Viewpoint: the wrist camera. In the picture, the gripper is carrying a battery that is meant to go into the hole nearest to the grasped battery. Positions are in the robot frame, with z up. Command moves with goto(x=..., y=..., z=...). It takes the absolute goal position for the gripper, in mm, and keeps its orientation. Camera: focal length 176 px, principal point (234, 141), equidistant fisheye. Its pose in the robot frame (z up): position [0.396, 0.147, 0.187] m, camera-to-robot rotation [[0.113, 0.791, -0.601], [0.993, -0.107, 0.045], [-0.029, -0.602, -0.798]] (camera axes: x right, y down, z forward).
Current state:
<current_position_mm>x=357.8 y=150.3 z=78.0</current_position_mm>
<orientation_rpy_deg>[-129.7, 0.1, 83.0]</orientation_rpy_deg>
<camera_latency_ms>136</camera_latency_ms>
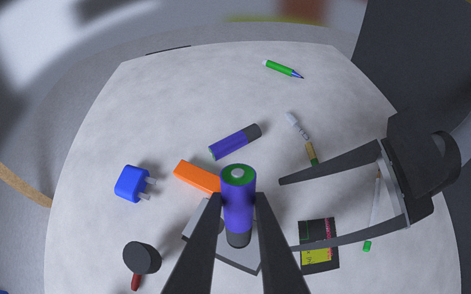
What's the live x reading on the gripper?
357.8 mm
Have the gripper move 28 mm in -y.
goto(x=357.8, y=122.3, z=78.0)
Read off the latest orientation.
[-129.7, 0.1, 83.0]
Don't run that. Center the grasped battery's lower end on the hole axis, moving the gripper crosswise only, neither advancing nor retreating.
goto(x=357.9, y=150.2, z=78.0)
